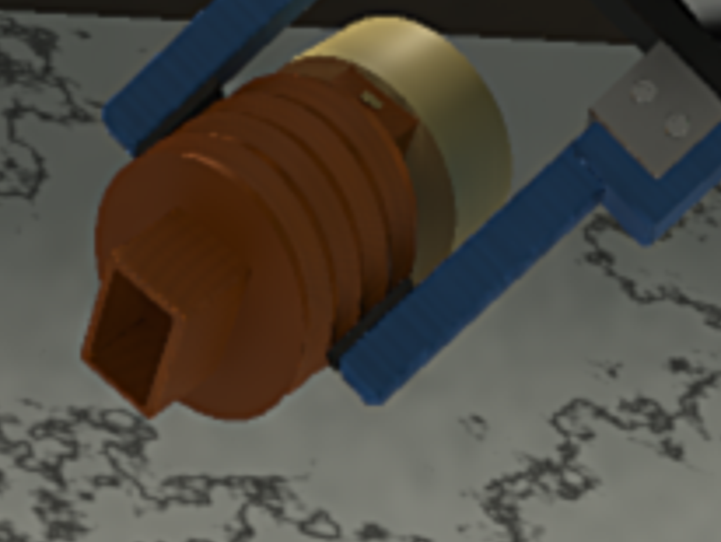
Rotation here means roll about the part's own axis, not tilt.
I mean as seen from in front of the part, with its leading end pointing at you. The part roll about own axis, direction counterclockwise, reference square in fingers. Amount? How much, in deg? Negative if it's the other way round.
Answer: 9
